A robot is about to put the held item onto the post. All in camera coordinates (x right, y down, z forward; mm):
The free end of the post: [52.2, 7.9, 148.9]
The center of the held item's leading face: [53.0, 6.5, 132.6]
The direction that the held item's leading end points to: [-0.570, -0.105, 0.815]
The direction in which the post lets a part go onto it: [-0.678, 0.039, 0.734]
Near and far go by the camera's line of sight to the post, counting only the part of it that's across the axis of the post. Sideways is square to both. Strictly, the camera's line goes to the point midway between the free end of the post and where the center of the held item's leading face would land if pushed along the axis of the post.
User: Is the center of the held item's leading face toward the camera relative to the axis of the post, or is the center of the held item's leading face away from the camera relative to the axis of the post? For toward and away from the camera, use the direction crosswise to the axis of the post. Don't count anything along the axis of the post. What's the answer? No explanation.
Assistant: toward

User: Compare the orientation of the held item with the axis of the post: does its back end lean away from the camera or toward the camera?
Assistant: toward

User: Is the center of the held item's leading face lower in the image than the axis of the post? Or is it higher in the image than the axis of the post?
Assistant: higher

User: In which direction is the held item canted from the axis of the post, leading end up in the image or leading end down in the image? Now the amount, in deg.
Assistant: up, 8°
